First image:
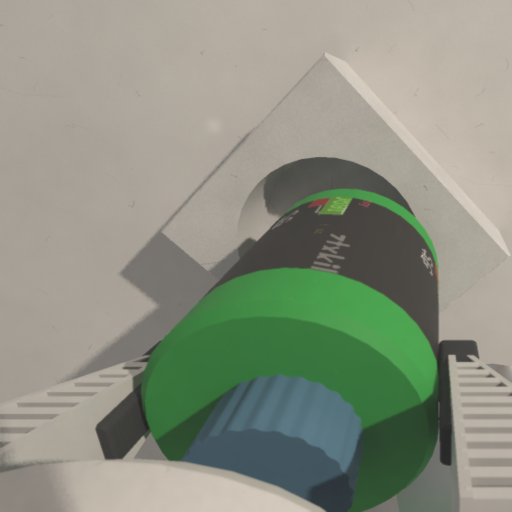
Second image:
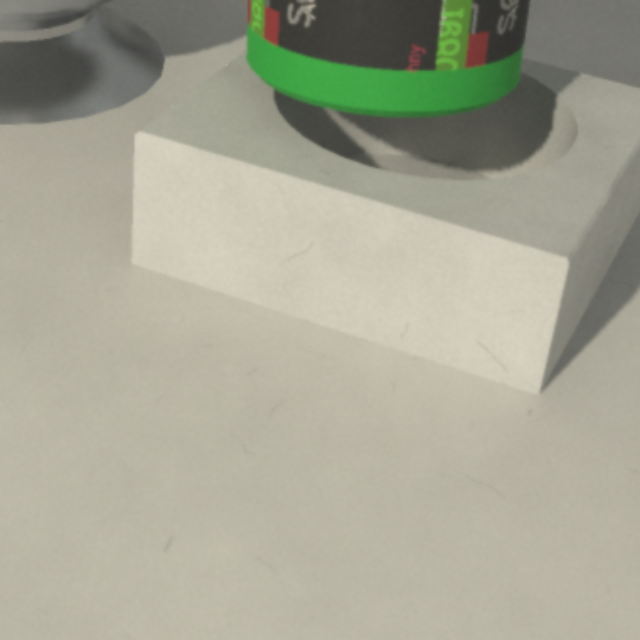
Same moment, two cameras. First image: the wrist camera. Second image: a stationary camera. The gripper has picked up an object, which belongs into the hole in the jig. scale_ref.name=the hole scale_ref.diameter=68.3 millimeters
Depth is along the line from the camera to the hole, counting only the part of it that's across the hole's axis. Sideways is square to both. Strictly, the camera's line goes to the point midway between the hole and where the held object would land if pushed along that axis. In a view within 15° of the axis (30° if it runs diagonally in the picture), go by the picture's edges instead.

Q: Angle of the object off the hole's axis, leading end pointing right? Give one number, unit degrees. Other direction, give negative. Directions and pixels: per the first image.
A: -3

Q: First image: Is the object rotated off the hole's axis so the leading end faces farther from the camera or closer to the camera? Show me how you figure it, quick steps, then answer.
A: If it were straight, the object would be seen about 25° from end-on
It's seen about 30° from end-on
Its tail end leans 30 - 25 = 5° farther from the camera, so its leading end points closer to the camera
=> closer

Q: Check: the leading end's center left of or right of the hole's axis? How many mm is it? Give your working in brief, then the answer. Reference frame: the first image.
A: Leading end at (354, 268), hole at (330, 250)
Gap along the axis ≈ 7.4 mm
Pushed straight in, it lands at (358, 260)
Its miss has a component of 29.1 px right
Scale that way ≈ 2.74 px/mm
Offset = 29.1 / 2.74 = 10.6 mm
=> right, 10.6 mm
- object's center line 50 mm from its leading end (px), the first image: (316, 365)
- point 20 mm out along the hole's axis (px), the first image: (315, 271)
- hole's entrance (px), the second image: (426, 106)
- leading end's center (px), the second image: (382, 71)
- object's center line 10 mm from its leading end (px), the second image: (386, 26)
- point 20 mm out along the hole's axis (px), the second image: (439, 20)
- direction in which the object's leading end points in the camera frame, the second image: [-0.07, 0.85, 0.52]
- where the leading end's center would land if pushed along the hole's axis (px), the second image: (378, 102)

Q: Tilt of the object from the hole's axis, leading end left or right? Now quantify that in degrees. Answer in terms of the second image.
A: right, 3°
